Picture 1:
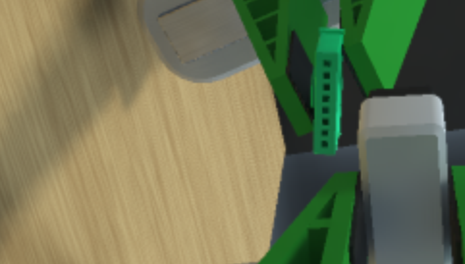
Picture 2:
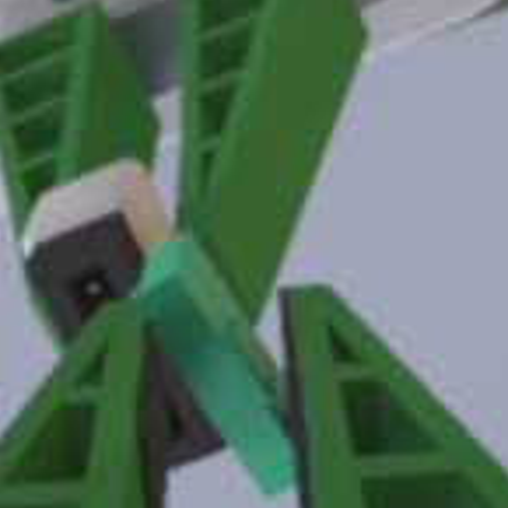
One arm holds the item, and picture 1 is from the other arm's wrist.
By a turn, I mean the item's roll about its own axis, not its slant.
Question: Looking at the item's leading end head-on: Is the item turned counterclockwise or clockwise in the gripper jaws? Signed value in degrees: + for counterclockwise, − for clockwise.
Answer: -27
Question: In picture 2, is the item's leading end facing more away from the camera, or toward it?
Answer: away
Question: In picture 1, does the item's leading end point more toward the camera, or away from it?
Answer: toward
